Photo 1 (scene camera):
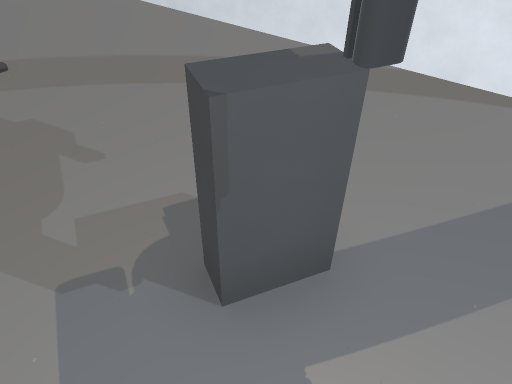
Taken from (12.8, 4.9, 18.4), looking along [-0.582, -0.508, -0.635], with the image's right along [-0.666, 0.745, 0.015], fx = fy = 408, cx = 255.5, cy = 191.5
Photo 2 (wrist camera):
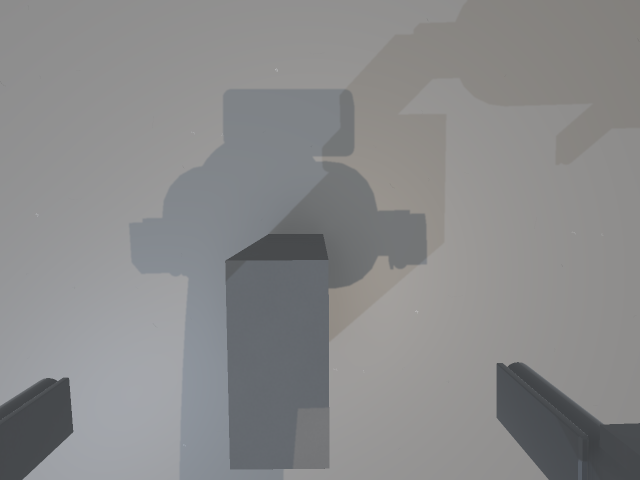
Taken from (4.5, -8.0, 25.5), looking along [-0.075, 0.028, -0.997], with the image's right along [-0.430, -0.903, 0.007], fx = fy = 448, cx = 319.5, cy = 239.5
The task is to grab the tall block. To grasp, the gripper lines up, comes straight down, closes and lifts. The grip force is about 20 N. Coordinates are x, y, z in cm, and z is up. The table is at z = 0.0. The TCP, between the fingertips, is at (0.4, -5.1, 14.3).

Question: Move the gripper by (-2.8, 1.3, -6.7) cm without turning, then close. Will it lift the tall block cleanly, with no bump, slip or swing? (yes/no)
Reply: yes
